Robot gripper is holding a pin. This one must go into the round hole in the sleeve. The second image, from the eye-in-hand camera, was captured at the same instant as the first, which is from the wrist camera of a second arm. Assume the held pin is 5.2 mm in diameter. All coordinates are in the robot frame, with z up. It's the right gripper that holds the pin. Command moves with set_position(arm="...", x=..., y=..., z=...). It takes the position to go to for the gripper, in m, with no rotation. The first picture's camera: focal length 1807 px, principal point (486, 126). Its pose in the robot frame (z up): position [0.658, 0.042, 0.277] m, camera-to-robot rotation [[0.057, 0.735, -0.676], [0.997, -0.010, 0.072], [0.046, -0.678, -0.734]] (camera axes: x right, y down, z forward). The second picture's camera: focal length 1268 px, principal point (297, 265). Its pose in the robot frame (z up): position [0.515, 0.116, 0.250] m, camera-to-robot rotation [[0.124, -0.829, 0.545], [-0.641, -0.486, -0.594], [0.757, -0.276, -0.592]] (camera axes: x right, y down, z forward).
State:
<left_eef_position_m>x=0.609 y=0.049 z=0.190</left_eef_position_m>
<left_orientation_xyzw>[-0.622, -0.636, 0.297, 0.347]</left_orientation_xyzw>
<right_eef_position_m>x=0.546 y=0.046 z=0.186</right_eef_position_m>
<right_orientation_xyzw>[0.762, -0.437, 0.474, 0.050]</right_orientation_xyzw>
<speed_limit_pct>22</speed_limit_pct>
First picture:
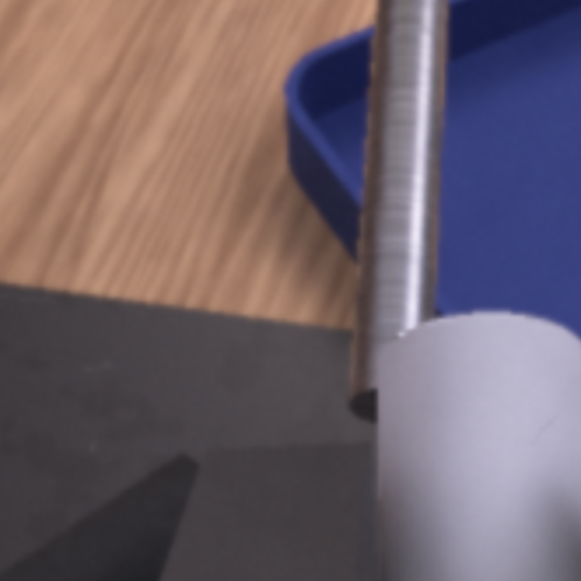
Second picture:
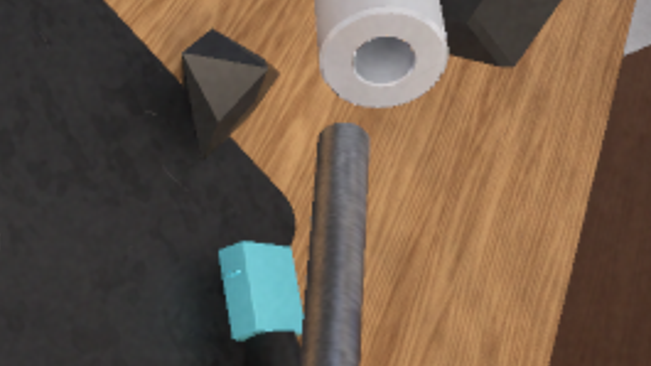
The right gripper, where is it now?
x=0.546 y=0.046 z=0.186
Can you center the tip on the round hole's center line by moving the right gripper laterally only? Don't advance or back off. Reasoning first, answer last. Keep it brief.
Now at x=0.546 y=0.046 z=0.186
Move by x=0.002 y=0.005 z=0.009
x: 0.546 + 0.002 = 0.548
y: 0.046 + 0.005 = 0.051
z: 0.186 + 0.009 = 0.195
So: set_position(arm="right", x=0.548, y=0.051, z=0.195)
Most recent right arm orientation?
[0.762, -0.437, 0.474, 0.050]
